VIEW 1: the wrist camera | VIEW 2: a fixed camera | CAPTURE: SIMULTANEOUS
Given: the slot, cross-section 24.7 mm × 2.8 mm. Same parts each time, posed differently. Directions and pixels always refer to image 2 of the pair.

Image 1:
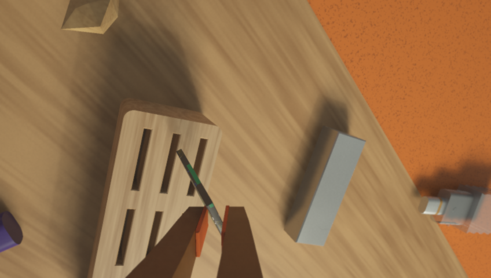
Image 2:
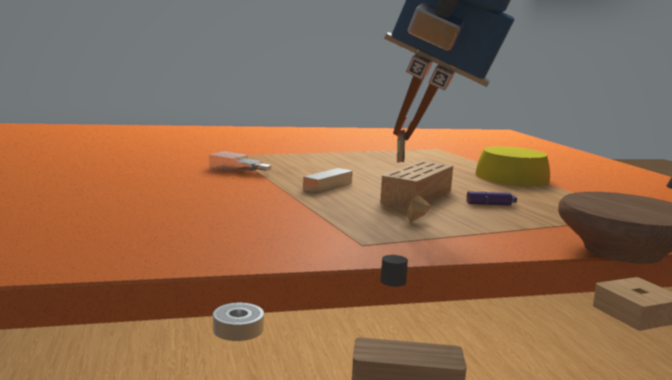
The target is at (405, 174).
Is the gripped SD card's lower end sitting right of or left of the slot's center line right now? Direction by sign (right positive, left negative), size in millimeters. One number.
-5
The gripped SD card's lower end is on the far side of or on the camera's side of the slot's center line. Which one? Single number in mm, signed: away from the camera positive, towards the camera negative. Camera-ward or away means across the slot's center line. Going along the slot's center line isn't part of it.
1
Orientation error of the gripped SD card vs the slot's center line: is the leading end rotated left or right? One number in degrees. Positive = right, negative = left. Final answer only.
3
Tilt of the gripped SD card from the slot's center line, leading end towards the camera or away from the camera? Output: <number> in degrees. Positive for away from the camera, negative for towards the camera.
-12
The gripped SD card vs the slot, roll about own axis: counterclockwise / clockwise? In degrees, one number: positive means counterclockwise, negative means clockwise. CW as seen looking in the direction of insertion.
38
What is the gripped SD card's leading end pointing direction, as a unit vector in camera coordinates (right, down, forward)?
[-0.03, 1.00, 0.02]
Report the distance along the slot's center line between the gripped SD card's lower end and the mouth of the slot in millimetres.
12 mm

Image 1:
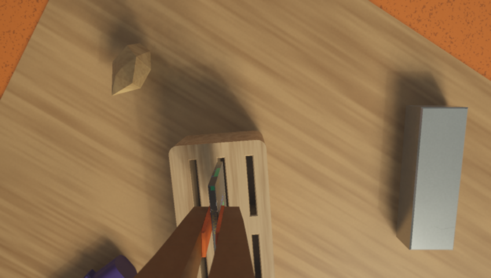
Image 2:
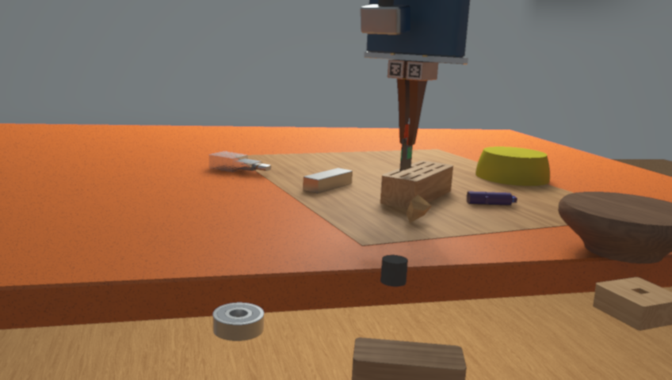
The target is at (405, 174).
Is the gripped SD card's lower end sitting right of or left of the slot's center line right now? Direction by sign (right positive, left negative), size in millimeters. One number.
0
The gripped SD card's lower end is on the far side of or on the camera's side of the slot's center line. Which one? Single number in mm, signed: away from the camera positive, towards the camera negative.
0
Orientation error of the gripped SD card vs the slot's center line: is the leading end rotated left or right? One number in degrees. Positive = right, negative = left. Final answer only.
0
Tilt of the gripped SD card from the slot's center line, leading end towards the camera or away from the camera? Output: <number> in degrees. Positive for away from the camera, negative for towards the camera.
0
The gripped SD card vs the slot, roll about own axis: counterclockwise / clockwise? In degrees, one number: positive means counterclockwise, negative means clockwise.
0
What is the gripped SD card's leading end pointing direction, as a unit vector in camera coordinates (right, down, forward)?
[-0.05, 0.97, 0.24]
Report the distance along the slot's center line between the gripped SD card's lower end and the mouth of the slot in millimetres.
6 mm

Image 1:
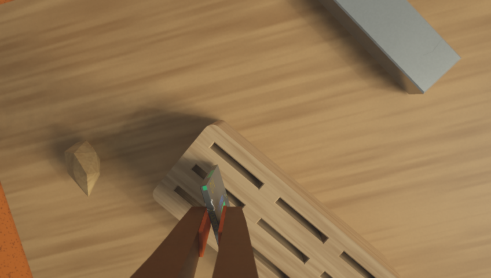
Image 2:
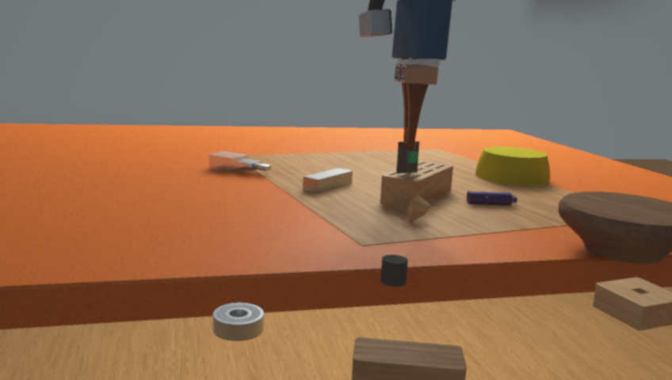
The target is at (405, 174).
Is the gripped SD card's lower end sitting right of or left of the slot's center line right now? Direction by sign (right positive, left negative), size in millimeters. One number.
2
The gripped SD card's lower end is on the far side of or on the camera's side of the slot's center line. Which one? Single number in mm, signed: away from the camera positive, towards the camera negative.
3
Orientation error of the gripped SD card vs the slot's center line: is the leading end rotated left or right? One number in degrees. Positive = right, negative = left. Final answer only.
1
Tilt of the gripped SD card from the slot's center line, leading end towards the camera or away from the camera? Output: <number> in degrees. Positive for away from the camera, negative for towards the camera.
-1
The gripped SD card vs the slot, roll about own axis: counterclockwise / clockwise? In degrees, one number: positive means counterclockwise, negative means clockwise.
-34
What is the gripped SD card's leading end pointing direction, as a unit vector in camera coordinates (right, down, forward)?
[-0.04, 0.98, 0.22]
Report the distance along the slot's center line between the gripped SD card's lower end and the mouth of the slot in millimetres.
1 mm

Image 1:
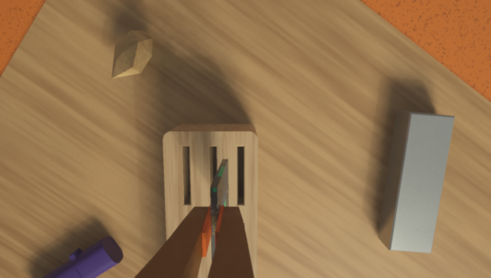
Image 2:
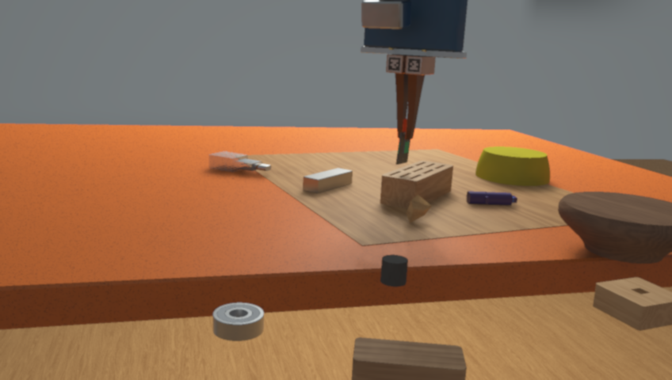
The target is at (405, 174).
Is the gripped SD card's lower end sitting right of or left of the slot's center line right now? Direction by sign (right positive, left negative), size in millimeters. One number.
-4
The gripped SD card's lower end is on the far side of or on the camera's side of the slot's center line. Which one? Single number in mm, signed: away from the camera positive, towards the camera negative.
5
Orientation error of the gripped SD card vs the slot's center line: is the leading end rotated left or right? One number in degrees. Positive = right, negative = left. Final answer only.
-4
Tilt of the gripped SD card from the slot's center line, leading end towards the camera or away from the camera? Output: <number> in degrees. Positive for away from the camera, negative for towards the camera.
-2
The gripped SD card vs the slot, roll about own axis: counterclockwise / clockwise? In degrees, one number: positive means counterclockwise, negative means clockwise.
0
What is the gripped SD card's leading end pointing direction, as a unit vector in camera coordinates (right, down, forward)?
[-0.11, 0.97, 0.22]
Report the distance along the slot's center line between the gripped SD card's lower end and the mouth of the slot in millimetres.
10 mm

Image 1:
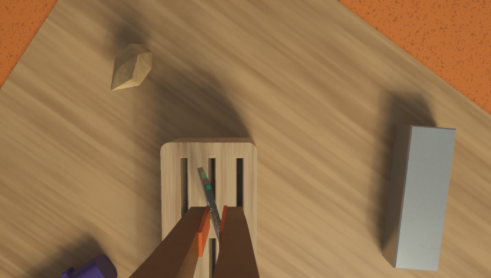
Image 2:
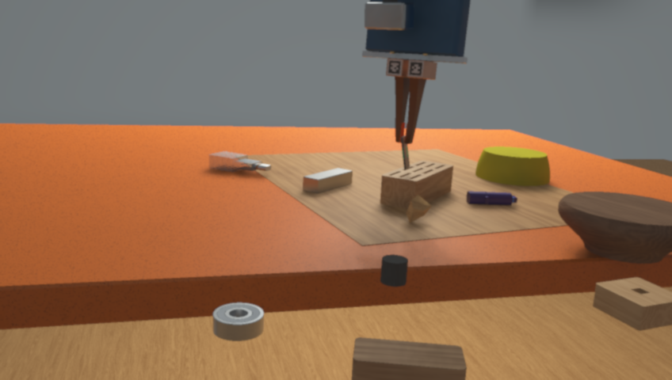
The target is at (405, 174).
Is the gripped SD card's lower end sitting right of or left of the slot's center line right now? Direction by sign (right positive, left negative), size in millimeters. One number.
1
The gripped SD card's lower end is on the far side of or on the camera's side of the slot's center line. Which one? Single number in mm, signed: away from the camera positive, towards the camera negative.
1
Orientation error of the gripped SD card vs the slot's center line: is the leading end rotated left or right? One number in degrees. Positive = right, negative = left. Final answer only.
11
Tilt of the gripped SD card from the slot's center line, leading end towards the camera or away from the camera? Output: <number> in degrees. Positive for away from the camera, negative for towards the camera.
-5
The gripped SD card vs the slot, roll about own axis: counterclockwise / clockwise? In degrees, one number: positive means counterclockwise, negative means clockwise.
15
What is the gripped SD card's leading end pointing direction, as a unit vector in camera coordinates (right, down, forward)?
[0.12, 0.98, 0.13]
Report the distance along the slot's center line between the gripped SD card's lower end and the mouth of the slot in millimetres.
7 mm

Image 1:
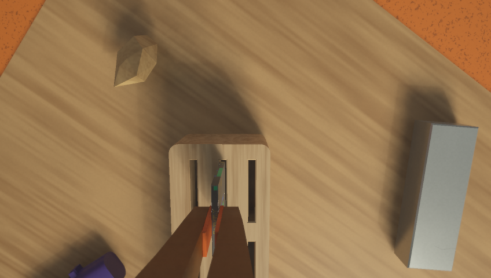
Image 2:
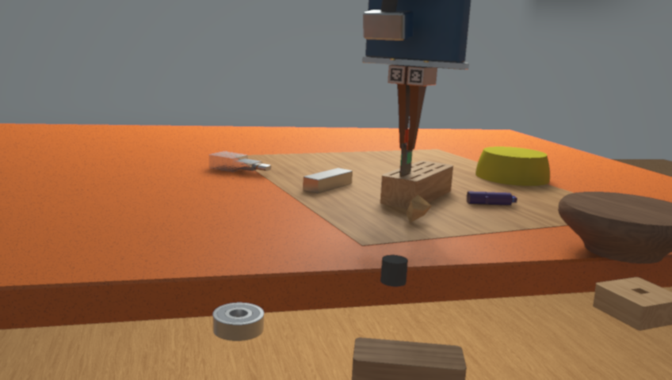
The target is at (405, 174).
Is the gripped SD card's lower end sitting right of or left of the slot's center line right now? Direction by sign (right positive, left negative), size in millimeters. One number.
0
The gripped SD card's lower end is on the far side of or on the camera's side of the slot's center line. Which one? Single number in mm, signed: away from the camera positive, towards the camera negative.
0
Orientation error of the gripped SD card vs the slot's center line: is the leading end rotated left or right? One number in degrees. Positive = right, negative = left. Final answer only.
0
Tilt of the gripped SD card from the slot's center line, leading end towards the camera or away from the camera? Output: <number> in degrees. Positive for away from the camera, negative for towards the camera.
0
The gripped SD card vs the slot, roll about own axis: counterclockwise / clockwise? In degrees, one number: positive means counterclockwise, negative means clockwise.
0
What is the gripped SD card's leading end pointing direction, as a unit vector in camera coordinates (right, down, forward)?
[-0.05, 0.97, 0.24]
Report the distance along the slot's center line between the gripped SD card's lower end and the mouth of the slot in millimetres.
1 mm
